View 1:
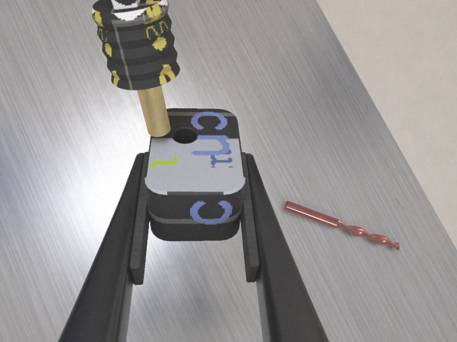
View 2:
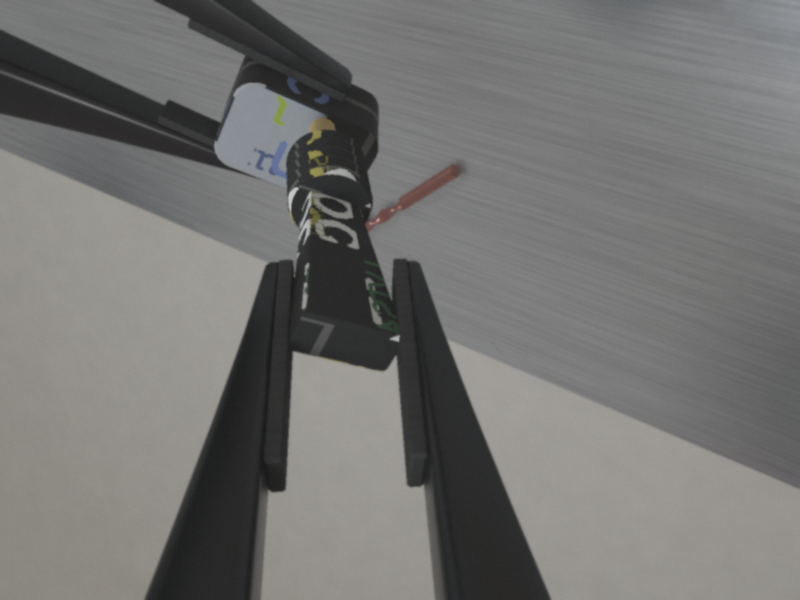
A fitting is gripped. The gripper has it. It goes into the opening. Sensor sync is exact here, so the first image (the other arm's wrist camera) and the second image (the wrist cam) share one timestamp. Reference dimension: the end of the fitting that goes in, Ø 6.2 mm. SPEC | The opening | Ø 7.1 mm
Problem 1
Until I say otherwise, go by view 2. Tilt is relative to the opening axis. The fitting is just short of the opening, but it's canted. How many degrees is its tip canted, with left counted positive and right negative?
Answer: +6°

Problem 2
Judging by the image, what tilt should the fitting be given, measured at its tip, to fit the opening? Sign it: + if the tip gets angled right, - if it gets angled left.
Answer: 6°

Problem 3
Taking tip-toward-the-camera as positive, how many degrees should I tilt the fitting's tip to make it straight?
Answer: 7 degrees

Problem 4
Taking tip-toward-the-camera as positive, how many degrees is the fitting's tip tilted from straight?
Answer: -7 degrees

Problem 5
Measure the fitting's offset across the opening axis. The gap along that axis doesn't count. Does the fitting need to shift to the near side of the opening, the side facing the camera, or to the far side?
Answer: far

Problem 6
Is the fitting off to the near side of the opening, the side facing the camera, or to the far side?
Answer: near

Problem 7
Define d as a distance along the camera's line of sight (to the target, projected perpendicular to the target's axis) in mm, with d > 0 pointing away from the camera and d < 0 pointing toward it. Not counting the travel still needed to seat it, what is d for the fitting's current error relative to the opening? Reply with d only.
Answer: -7.0
